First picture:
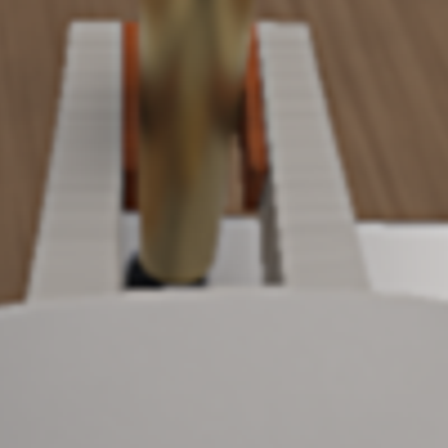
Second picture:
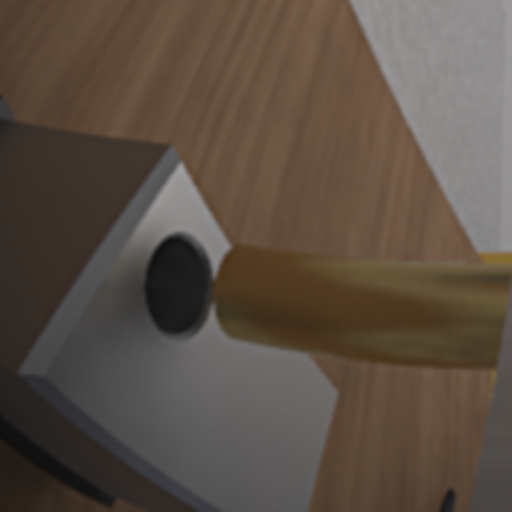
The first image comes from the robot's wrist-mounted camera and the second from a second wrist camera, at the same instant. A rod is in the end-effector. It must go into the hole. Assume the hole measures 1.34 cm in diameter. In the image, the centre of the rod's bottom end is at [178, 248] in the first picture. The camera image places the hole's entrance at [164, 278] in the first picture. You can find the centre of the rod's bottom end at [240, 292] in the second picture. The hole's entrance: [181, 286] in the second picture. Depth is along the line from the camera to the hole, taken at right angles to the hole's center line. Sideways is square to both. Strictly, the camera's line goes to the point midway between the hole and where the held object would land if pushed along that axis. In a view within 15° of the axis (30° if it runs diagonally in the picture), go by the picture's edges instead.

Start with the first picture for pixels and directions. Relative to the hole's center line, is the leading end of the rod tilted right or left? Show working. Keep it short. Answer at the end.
Leading end at [178, 248]
50 mm back along its center line: [192, 66]
If it were straight, that would be at [169, 67]
The difference has a component of 22.5 px right
At about 8.13 px/mm, that's 22.5 / 8.13 = 2.8 mm
Its tail end leans asin(2.8 / 50) = 3° that way, so its leading end points left
=> Left

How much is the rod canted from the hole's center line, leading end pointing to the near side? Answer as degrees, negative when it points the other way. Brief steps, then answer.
If it were straight, the rod would be seen about 26° from end-on
It's seen about 26° from end-on
Its tail end leans 26 - 26 = 0°
=> 0

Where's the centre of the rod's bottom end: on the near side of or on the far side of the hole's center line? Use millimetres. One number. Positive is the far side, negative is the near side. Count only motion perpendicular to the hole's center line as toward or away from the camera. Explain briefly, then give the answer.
The first picture: leading end at [178, 248], hole at [164, 278]
The second picture: leading end at [240, 292], hole at [181, 286]
Let g be the gap along the axis, d the offset away from the first picture's camera, and s the offset to the right in the first picture
s ≈ 2.5 mm
In the first picture it looks 4.8 mm out along the axis: 0.42 g + 0.91 d - 0.02 s = 4.8
In the second picture it looks 7.5 mm out along the axis: 0.79 g + 0.25 d + 0.55 s = 7.5
Solving: g = 7.1 mm, d = 2.1 mm
=> 2.1
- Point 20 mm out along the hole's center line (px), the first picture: [160, 223]
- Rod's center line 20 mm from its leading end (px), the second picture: [392, 312]
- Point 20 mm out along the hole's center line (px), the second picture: [321, 309]
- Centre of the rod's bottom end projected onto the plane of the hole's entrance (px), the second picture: [196, 284]
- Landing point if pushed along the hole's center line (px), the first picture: [178, 266]
